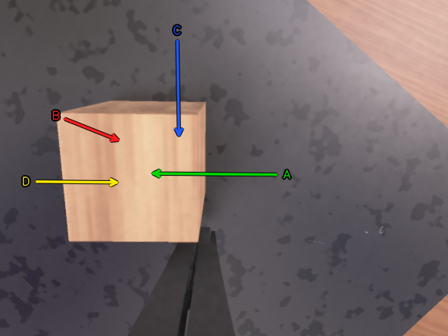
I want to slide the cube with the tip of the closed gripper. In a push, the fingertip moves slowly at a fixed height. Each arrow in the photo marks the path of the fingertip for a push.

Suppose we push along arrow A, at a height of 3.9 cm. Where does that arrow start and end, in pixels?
From (276, 174) to (153, 173)

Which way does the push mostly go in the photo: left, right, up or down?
left

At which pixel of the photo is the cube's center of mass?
(147, 160)

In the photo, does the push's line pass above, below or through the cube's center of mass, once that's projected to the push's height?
Through it

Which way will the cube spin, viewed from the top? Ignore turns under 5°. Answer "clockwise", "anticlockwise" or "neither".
neither
